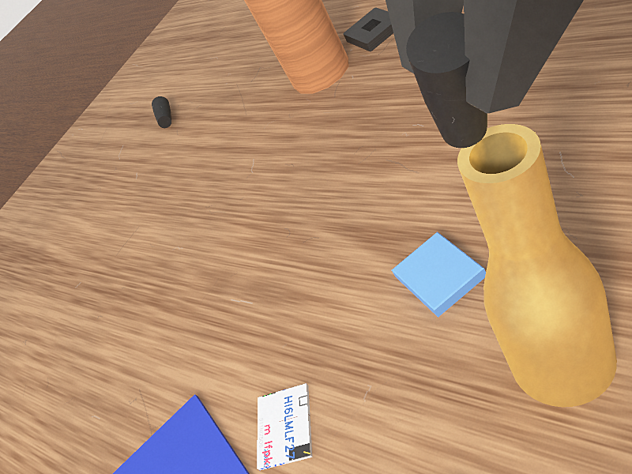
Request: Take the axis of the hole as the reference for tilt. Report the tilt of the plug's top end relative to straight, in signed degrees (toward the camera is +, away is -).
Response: +17°
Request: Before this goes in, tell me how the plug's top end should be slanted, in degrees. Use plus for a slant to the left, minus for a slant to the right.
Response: +3°
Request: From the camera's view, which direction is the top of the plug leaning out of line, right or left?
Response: Right
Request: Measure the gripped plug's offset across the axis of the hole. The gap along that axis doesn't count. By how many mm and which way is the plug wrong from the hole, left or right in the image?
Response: 5.5 mm left
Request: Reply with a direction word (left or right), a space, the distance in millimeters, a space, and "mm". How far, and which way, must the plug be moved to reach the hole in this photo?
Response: right 5.5 mm
